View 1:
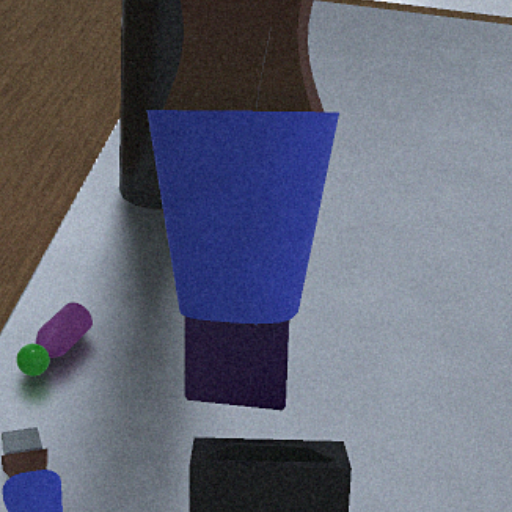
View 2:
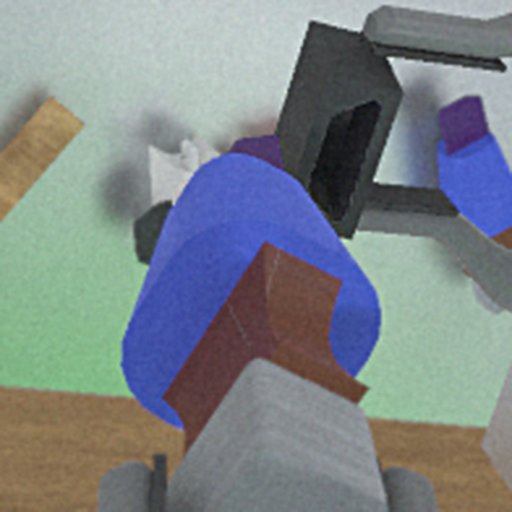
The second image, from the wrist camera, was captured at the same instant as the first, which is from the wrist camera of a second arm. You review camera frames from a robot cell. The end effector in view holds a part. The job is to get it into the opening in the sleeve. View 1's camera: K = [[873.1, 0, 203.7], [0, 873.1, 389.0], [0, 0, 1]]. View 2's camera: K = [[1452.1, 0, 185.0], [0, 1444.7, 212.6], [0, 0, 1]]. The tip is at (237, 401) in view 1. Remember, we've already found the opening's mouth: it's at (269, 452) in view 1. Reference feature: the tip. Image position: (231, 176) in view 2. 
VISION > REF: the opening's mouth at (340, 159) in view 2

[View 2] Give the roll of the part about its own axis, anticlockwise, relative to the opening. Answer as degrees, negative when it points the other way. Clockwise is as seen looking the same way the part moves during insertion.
-15
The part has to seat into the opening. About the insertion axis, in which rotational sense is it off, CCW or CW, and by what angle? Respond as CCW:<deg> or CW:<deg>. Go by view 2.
CW:15
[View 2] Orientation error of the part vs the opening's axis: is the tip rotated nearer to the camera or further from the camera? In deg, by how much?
0 degrees
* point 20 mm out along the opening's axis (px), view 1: (274, 315)
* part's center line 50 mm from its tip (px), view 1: (245, 61)
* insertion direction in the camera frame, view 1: [-0.01, 0.95, 0.31]
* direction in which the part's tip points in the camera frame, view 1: [-0.01, 0.95, 0.30]
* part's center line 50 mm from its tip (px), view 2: (254, 373)
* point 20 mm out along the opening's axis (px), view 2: (361, 223)
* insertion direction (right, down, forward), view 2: [-0.02, -0.42, 0.91]
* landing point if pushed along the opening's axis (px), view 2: (230, 167)
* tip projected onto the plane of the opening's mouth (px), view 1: (237, 418)
